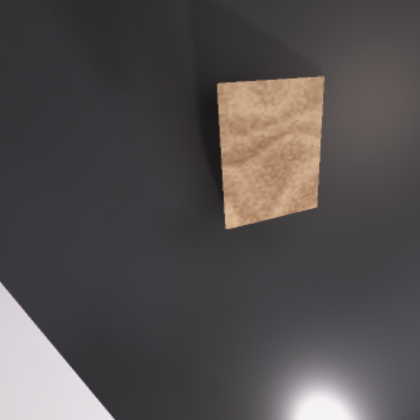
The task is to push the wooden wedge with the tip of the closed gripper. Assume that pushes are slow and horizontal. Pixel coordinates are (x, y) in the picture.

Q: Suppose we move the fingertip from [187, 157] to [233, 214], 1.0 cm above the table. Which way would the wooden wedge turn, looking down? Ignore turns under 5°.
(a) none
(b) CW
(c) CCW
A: c
